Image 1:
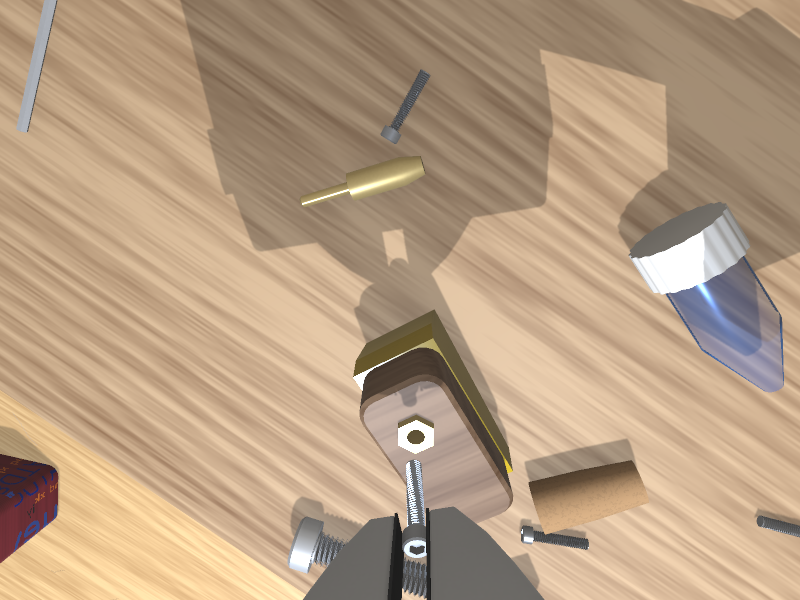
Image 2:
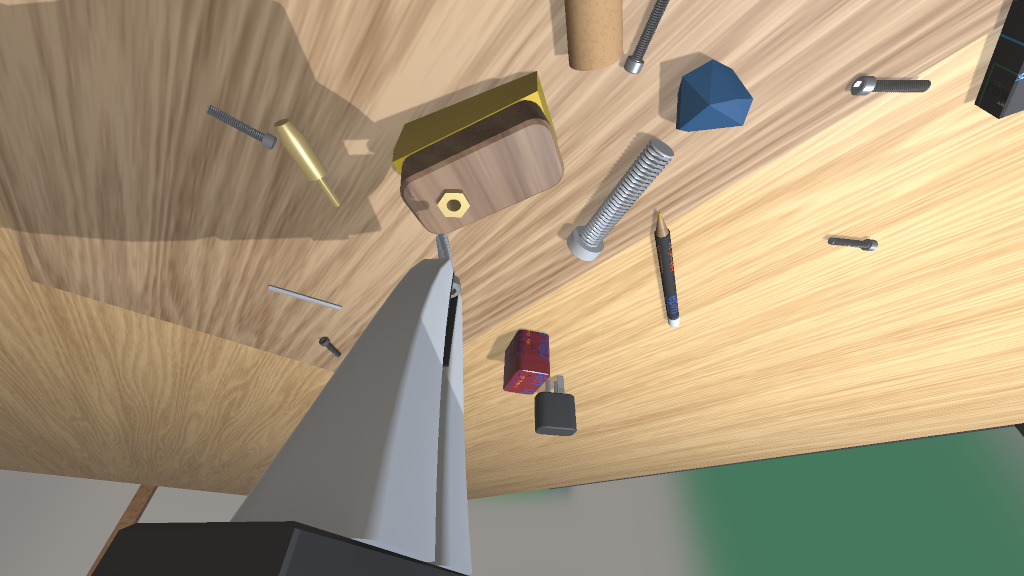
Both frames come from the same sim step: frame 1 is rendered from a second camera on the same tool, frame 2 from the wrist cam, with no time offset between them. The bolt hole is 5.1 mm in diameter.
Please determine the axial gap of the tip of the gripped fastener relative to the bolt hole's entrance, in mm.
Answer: 17 mm
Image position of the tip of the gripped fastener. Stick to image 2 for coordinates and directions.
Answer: (442, 237)
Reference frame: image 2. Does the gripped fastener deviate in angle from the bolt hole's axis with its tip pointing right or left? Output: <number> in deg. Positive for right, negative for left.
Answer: -3.3
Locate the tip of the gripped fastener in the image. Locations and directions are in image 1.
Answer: (413, 465)
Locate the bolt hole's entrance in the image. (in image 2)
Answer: (453, 205)
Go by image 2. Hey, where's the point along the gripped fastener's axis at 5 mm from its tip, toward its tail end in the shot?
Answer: (443, 247)
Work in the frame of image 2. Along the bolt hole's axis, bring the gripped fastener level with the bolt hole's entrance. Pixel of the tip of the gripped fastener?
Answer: (440, 207)
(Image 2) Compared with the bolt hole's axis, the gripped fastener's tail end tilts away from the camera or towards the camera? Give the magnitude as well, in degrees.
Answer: Towards, 0.5°
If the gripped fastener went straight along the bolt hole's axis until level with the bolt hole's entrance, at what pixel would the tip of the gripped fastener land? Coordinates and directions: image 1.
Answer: (412, 423)
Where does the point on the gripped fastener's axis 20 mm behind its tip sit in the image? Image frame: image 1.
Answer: (416, 533)
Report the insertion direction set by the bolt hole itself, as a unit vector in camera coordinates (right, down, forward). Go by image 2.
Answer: [-0.17, -0.73, 0.66]
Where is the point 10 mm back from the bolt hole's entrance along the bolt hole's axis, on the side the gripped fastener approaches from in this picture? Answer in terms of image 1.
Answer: (416, 461)
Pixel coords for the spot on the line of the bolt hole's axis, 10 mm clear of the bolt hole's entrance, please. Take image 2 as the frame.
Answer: (455, 222)
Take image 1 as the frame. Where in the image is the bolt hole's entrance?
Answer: (415, 437)
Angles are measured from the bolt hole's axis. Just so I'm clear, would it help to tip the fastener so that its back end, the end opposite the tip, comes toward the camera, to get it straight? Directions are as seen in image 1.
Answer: Yes
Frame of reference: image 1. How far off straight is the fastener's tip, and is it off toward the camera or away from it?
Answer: 3.3°, toward the camera
